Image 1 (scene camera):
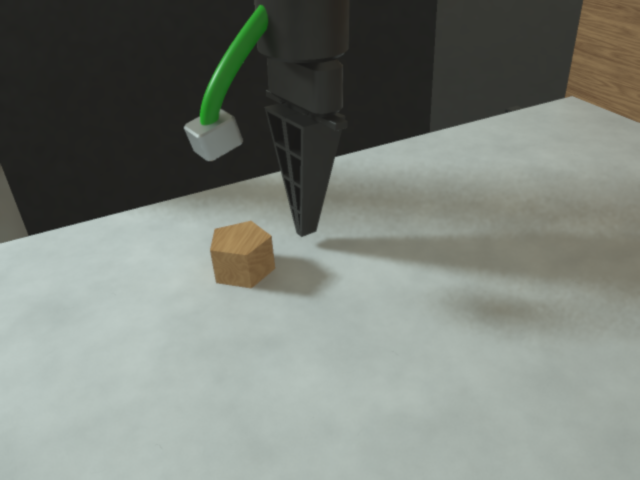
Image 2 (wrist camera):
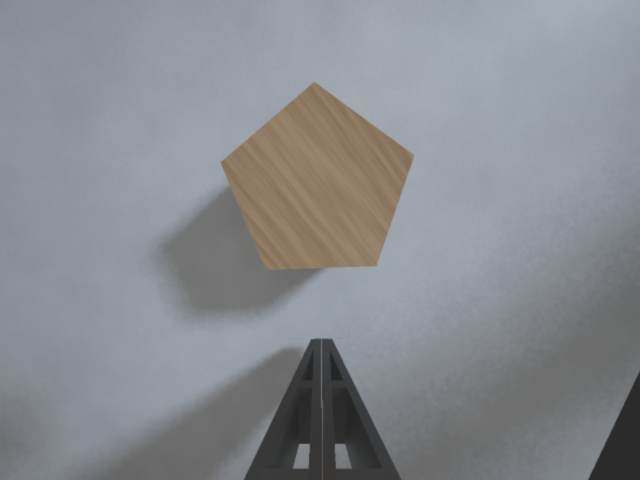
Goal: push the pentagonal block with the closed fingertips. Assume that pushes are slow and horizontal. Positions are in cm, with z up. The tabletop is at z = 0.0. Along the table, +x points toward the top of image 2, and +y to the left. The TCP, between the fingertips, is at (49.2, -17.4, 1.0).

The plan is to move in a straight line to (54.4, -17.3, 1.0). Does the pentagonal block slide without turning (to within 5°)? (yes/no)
yes

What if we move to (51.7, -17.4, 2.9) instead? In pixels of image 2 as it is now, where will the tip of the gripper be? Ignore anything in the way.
(322, 323)
